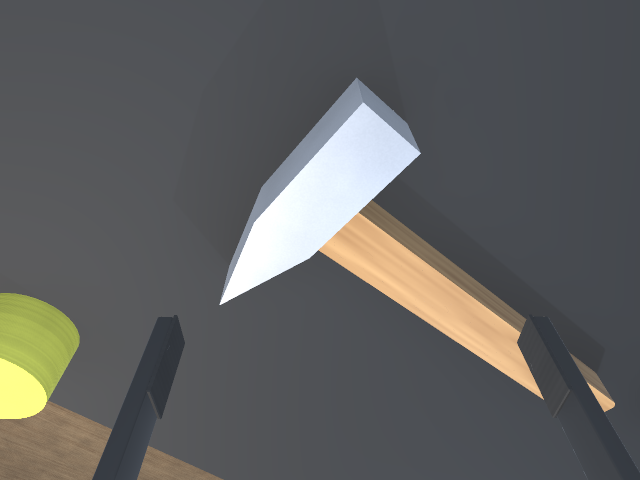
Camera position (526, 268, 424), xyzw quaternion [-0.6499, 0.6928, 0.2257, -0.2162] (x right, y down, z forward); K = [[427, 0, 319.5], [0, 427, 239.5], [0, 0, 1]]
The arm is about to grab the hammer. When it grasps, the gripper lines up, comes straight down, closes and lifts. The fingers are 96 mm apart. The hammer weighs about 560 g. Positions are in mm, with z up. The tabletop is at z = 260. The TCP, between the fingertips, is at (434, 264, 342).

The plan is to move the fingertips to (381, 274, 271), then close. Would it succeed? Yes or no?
No
